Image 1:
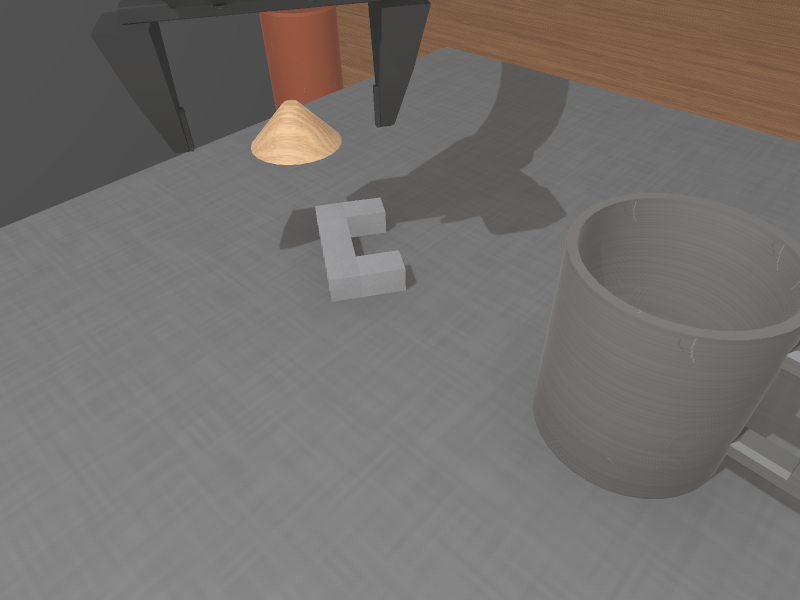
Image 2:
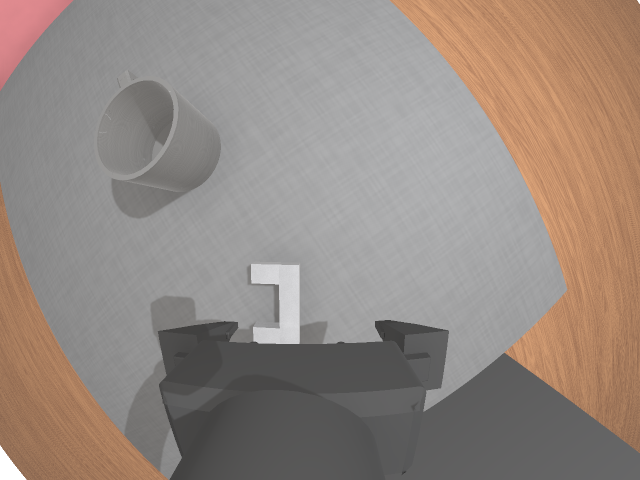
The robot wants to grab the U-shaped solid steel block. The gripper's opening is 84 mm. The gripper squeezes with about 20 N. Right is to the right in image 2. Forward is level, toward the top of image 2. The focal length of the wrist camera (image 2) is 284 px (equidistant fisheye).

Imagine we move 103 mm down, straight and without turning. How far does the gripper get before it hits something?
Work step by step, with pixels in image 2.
Path of the gripper's tip: (305, 325) to (311, 288)
Height above the table: 81 mm to -22 mm
After 82 mm, a finger hits the table at (358, 294).
Answer: About 82 mm

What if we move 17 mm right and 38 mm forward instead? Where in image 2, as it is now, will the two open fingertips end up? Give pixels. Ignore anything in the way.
(262, 265) and (404, 262)

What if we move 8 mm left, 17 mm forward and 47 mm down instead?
(244, 282) and (354, 281)

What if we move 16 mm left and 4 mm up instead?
(211, 325) and (349, 326)

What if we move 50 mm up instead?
(209, 360) and (394, 361)

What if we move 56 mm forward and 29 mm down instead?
(246, 232) and (369, 229)

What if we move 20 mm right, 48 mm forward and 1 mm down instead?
(267, 247) and (409, 244)
